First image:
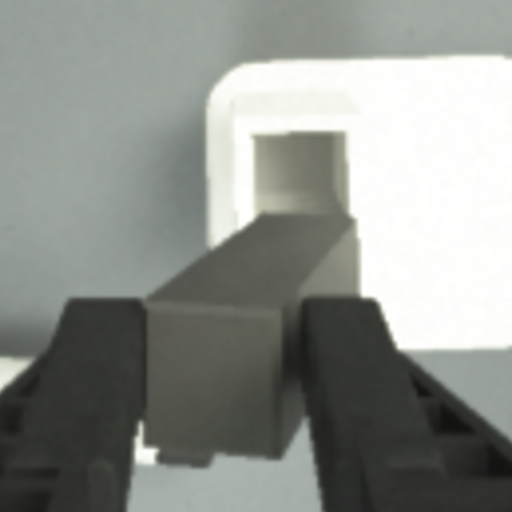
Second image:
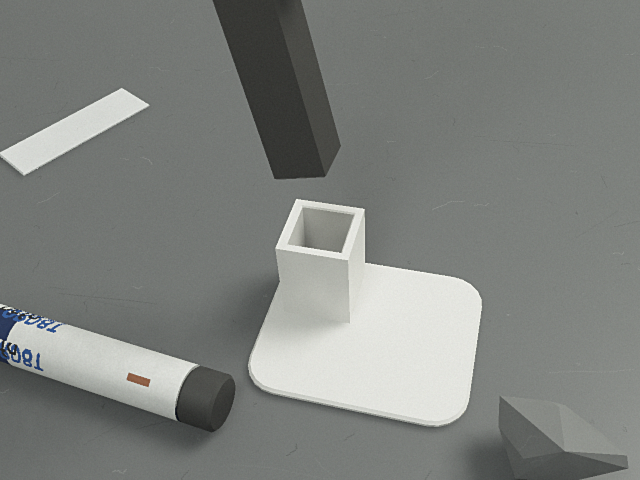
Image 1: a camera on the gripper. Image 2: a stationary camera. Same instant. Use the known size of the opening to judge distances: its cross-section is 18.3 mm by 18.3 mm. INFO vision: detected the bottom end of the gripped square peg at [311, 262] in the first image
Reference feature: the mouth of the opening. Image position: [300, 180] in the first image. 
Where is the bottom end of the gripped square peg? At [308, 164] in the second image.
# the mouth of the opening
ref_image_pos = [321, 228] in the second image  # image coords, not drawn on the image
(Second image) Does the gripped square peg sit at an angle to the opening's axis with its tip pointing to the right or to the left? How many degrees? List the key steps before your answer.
Tip at [308, 164]
30 mm back along its center line: [280, 71]
If it were straight, that would be at [302, 77]
The difference has a component of 21.7 px to the left
At about 3.72 px/mm, that's 21.7 / 3.72 = 5.8 mm
Its back end leans asin(5.8 / 30) = 11° that way, so its tip points to the right
Final answer: 11° right

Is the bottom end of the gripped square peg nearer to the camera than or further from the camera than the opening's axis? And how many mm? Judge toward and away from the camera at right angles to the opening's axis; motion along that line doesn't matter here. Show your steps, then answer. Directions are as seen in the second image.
The second image: tip at [308, 164], opening at [321, 228]
The first image: tip at [311, 262], opening at [300, 180]
Let g be the gap along the axis, d the offset away from the second image's camera, and s the offset to the right in the second image
s ≈ -2.3 mm
In the second image it looks 19.0 mm out along the axis: 0.71 g + 0.7 d = 19.0
In the first image it looks 13.1 mm out along the axis: 0.23 g - 0.97 d - 0.06 s = 13.1
Solving: g = 32.4 mm, d = -5.7 mm
Final answer: 5.7 mm nearer

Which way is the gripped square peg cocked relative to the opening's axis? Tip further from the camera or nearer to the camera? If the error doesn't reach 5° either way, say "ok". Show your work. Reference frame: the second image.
If it were straight, the gripped square peg would be seen about 51° from end-on
It's seen about 61° from end-on
Its back end leans 61 - 51 = 10° further from the camera, so its tip points nearer to the camera
Final answer: nearer
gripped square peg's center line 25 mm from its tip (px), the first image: [283, 295]
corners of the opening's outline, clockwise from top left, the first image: [250, 133], [347, 130], [350, 227], [253, 229]
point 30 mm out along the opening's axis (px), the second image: [316, 158]
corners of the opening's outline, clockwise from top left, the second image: [302, 206], [354, 213], [341, 252], [286, 243]
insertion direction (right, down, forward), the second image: [0.05, 0.70, 0.71]
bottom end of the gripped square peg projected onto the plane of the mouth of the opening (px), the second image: [314, 241]
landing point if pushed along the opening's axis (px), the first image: [299, 213]
